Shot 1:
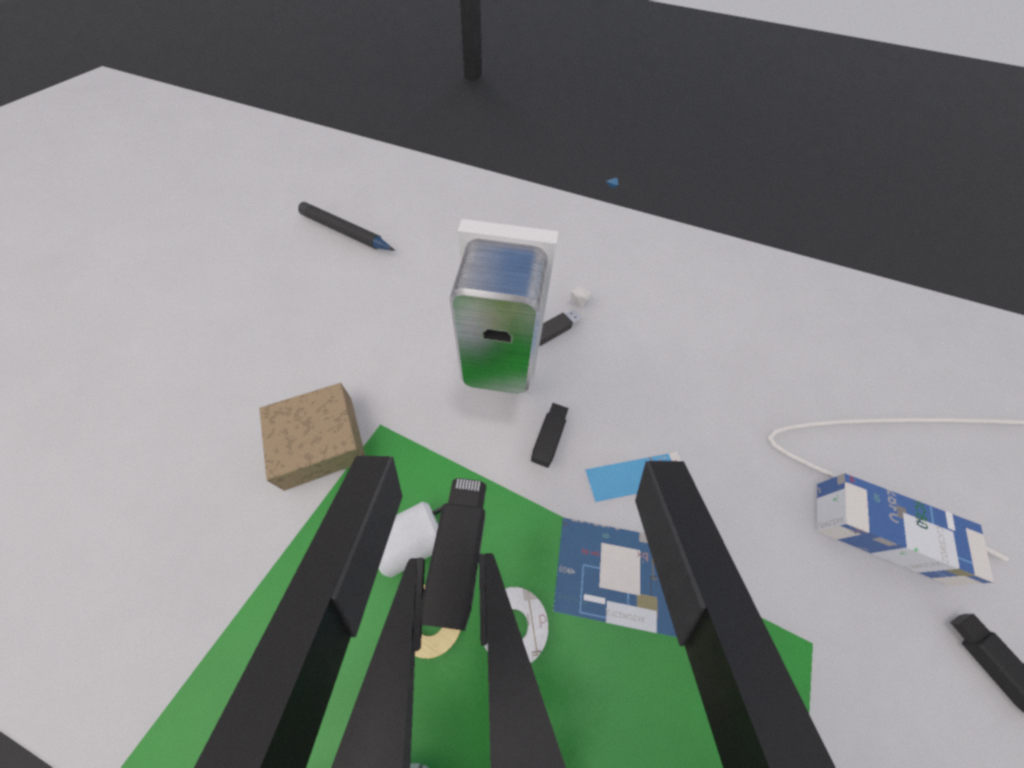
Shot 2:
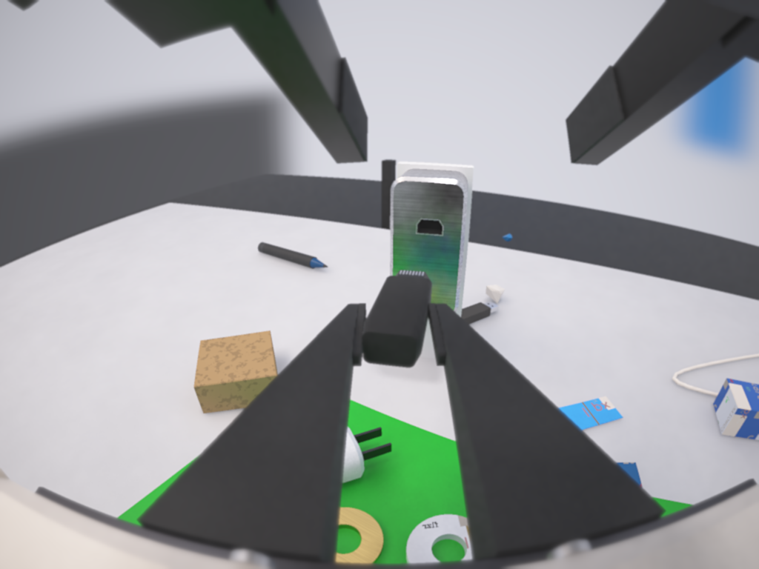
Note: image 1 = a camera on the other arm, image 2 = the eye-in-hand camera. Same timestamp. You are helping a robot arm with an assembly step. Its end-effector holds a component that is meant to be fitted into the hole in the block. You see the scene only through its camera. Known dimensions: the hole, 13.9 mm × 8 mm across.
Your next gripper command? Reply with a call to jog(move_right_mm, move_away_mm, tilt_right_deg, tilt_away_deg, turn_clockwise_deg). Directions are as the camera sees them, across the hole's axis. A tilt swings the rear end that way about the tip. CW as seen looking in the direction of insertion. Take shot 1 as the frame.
jog(-1.2, 1.7, -1, 2, 0)
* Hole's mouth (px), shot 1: (497, 335)
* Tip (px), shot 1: (469, 482)
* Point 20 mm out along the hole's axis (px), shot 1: (490, 369)
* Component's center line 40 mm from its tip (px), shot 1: (447, 601)
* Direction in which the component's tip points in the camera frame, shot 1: [0.11, -0.82, 0.56]
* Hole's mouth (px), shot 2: (429, 227)
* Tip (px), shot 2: (412, 280)
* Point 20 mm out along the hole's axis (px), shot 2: (425, 238)
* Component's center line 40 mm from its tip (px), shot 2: (393, 335)
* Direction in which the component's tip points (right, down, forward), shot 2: [0.18, -0.36, 0.91]
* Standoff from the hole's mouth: 73.7 mm
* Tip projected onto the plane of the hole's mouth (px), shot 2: (432, 224)
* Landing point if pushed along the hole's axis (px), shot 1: (500, 333)
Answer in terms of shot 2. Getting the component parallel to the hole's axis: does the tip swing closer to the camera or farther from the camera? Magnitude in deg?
Closer, 3°
